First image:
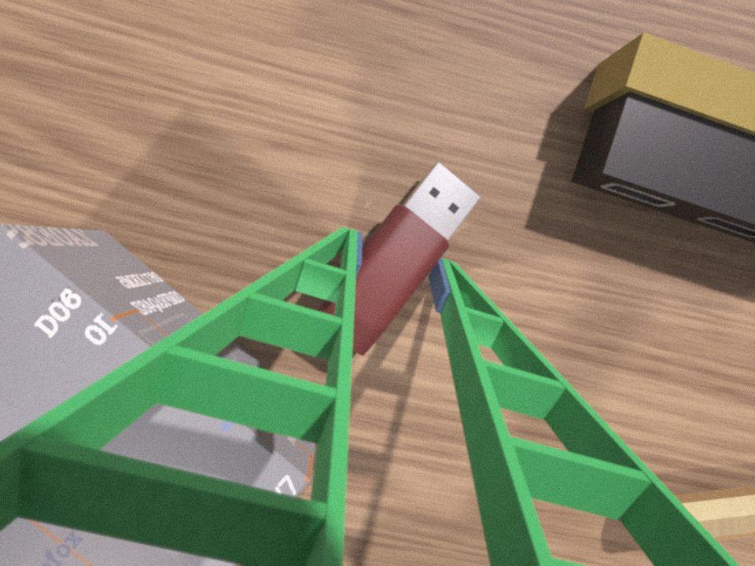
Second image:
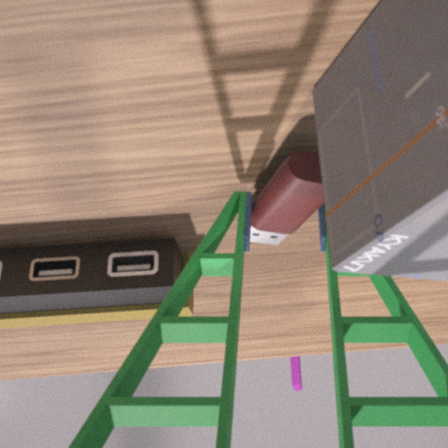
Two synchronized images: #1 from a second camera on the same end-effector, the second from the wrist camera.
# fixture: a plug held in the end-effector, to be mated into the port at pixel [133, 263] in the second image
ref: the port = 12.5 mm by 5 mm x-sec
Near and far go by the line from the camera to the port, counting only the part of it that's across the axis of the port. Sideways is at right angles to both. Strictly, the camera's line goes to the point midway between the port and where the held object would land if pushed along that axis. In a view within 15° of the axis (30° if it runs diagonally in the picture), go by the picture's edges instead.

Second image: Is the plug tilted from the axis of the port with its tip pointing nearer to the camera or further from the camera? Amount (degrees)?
further, 9 degrees
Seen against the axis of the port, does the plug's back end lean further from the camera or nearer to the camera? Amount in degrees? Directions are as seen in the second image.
nearer, 9 degrees
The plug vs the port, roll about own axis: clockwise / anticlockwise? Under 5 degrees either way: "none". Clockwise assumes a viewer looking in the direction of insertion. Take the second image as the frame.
none
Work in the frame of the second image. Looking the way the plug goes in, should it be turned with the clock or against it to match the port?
Against it
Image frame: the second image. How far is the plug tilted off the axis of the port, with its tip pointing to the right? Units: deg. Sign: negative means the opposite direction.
-18
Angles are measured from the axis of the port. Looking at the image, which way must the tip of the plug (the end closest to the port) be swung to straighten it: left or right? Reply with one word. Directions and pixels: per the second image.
right
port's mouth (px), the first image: [637, 195]
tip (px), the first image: [457, 180]
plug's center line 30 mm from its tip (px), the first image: [372, 290]
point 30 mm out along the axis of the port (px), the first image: [593, 327]
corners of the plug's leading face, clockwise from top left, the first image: [433, 163], [438, 161], [481, 196], [475, 198]
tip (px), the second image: [258, 235]
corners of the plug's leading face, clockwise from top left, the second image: [238, 225], [278, 231], [278, 245], [238, 240]
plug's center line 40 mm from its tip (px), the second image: [313, 173]
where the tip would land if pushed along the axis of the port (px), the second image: [259, 246]
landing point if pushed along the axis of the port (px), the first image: [469, 142]
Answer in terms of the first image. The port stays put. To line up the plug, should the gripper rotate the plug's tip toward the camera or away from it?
Rotate the tip 8° toward the camera.
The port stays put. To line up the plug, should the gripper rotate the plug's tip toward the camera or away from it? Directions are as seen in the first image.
Rotate the tip 8° toward the camera.
